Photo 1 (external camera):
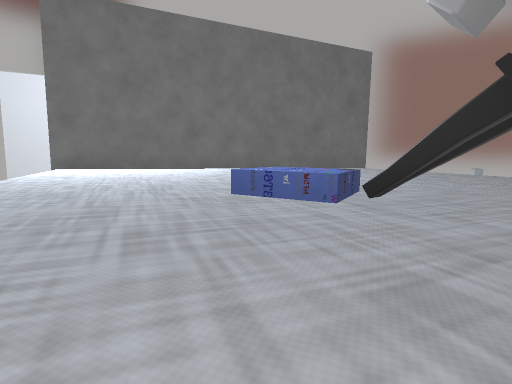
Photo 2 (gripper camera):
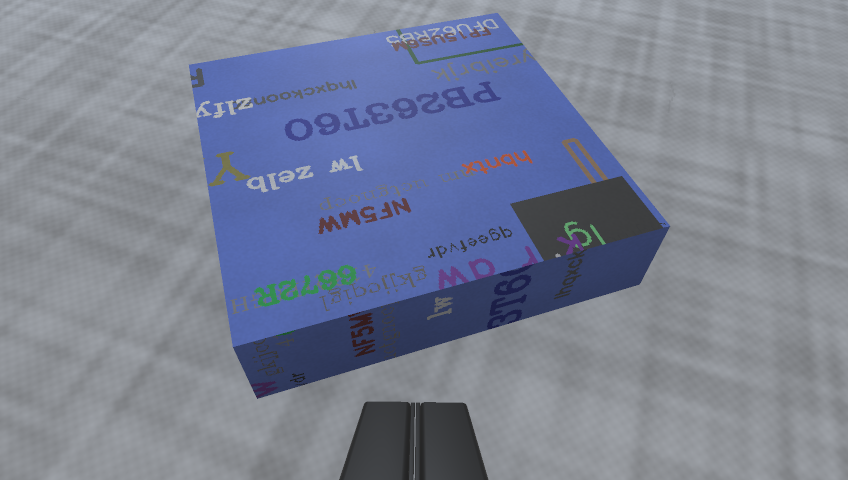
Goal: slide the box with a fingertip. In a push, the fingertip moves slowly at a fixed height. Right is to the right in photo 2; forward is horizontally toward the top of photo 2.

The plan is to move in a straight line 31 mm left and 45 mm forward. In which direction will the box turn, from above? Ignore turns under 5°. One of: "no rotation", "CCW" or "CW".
CW

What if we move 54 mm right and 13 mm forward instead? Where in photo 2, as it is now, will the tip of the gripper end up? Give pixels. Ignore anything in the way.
[668, 372]

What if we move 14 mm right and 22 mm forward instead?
[481, 334]

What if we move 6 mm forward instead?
[415, 401]
